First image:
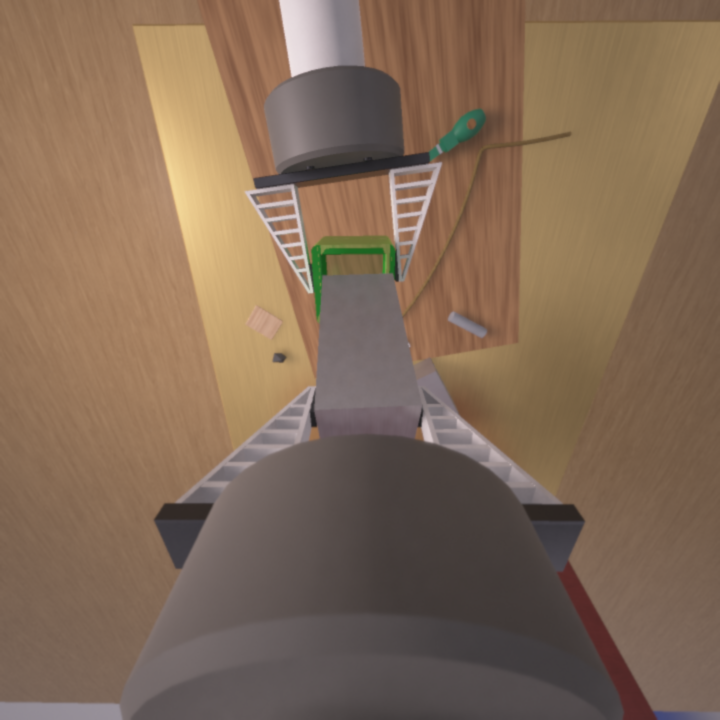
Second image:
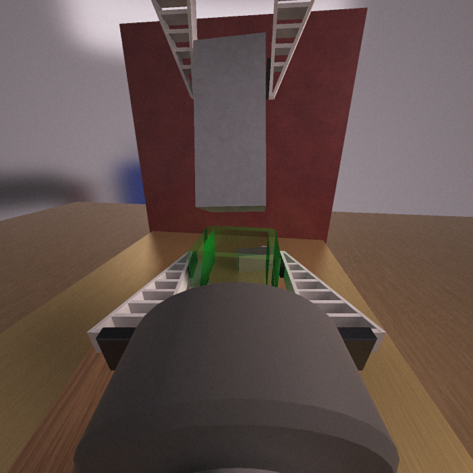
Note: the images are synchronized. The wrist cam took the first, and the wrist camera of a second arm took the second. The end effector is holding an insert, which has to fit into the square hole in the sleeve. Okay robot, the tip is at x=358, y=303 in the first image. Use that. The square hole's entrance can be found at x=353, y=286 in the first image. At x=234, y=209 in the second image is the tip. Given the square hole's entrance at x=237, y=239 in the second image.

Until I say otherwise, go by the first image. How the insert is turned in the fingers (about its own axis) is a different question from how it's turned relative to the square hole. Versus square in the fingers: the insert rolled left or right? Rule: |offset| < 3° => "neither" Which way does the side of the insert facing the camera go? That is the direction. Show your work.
Across its tip, its midline runs from x=325, y=304 to x=390, y=302
Square in the fingers, that would run from x=325, y=304 to x=390, y=301
So it's rolled about 1° right
=> neither

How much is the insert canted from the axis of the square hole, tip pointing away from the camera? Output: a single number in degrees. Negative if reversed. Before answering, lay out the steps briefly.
Tip at x=358, y=303
50 mm back along its center line: x=362, y=361
If it were straight, that would be at x=356, y=334
The difference has a component of 28.4 px away from the camera
At about 1.81 px/mm, that's 28.4 / 1.81 = 15.7 mm
Its tail end leans asin(15.7 / 50) = 18° that way, so its tip points toward the camera
=> -18

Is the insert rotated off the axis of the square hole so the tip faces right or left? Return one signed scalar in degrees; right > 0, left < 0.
-5

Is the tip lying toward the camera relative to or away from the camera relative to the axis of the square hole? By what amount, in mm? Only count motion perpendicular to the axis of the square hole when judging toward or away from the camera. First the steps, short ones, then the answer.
The first image: tip at x=358, y=303, square hole at x=353, y=286
The second image: tip at x=234, y=209, square hole at x=237, y=239
Let g be the gap along the axis, d the offset away from the first image's camera, and s the offset to the right in the first image
s ≈ 3.7 mm
In the first image it looks 9.6 mm out along the axis: 0.25 g + 0.97 d - 0.03 s = 9.6
In the second image it looks 19.9 mm out along the axis: 0.93 g + 0.37 d + 0.08 s = 19.9
Solving: g = 19.0 mm, d = 5.1 mm
=> away, 5.1 mm
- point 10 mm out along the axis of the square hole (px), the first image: x=353, y=290
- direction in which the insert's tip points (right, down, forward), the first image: [-0.05, -0.72, 0.69]
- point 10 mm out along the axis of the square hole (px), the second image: x=238, y=225
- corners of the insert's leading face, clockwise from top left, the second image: x=195, y=207, x=266, y=205, x=264, y=211, x=211, y=212
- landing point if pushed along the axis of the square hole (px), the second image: x=234, y=236
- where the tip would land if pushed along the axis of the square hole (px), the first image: x=358, y=294

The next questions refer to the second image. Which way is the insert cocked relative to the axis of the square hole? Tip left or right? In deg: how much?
right, 1°

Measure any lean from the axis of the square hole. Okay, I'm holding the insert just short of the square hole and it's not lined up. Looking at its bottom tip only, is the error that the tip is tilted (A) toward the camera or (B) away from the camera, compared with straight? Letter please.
A

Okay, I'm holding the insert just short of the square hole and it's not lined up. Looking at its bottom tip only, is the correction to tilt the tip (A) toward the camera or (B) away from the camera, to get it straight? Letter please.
B

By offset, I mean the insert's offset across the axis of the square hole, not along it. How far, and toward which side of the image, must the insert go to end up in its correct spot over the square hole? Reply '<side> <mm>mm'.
right 2.5mm
